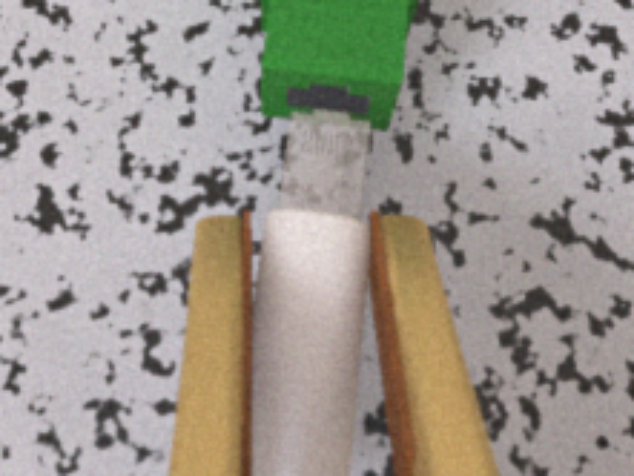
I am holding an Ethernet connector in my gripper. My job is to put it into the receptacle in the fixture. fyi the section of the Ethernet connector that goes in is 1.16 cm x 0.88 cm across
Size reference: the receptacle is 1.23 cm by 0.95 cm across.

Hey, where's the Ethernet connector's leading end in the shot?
(329, 123)
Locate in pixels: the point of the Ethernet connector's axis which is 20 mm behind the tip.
(314, 258)
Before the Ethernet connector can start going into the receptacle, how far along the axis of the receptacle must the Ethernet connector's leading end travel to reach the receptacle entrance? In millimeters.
3.0 mm
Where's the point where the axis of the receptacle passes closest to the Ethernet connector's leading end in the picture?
(325, 120)
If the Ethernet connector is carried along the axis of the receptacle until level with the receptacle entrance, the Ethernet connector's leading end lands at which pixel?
(331, 104)
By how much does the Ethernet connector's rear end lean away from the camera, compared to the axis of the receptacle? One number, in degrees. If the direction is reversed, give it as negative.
+1
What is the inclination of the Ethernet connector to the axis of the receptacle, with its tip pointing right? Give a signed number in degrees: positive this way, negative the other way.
+1
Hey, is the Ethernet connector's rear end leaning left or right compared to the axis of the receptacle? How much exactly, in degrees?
Left, 1°
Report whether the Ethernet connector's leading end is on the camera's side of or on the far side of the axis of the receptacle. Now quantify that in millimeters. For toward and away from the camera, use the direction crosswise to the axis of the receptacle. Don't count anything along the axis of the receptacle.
Far side, 1.1 mm
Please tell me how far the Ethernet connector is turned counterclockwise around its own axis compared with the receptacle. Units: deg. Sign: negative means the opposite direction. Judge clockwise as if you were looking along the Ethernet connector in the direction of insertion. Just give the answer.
0
